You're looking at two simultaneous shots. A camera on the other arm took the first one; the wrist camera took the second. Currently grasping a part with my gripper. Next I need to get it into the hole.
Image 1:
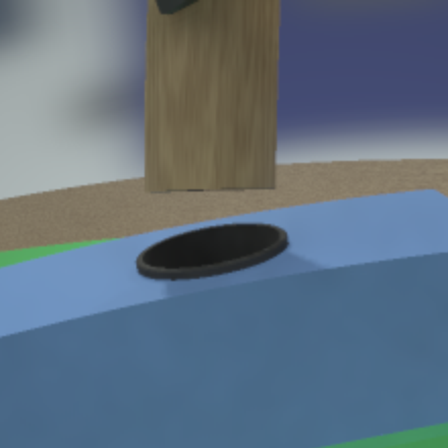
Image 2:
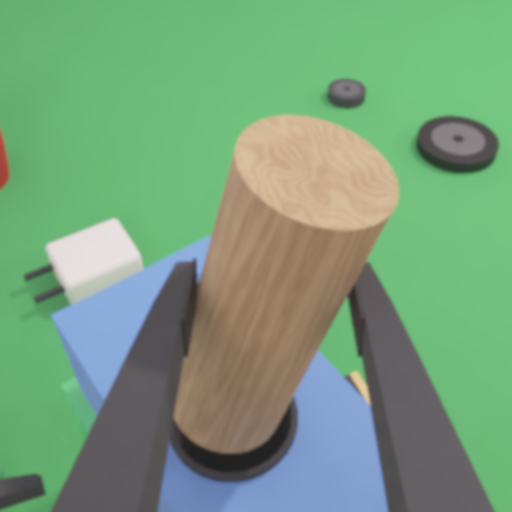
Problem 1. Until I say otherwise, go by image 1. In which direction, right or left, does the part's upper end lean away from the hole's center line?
right
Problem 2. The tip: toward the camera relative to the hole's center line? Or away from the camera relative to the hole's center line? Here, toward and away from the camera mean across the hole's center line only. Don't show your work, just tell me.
toward
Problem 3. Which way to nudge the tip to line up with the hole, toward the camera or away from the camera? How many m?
away, 0.002 m
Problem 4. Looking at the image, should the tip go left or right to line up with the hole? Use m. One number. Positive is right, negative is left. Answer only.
-0.002
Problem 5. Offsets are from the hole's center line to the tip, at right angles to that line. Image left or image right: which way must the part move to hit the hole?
Image left
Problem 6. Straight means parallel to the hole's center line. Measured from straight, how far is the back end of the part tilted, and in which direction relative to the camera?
12°, away from the camera
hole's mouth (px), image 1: [210, 244]
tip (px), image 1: [210, 189]
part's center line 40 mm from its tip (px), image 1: [213, 22]
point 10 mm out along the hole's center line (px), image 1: [204, 204]
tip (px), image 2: [226, 398]
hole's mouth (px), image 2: [232, 414]
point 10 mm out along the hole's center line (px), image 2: [231, 395]
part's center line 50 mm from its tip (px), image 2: [274, 277]
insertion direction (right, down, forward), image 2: [0.00, 0.71, 0.70]
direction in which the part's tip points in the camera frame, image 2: [-0.25, 0.69, 0.68]
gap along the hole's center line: 0.014 m
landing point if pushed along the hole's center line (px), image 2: [228, 424]
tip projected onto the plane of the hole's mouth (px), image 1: [219, 245]
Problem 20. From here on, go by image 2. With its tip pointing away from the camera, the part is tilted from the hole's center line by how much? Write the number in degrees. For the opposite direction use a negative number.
+2
